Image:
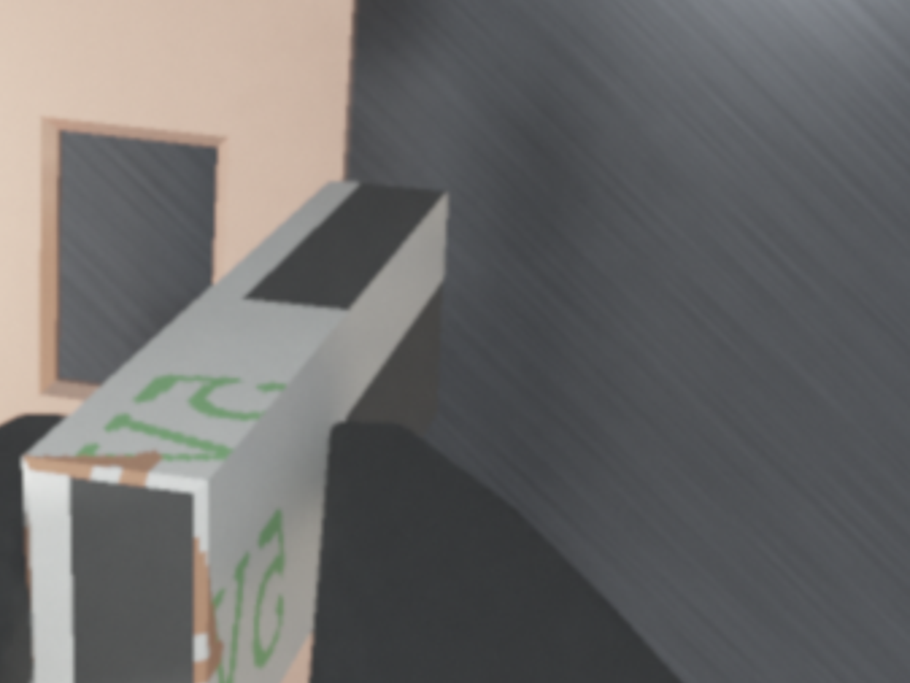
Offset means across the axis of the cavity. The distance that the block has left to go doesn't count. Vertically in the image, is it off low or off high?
High
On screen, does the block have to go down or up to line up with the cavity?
Down
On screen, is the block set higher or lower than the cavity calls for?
higher
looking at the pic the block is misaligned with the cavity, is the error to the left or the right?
to the right
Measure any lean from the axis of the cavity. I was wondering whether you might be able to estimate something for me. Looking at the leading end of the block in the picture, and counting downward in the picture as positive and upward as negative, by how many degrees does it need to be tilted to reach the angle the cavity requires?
+2°
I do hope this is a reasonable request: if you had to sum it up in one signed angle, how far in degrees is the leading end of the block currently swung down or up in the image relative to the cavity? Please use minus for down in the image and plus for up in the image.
+2°
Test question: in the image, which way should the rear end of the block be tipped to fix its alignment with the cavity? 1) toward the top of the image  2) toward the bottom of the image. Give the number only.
1
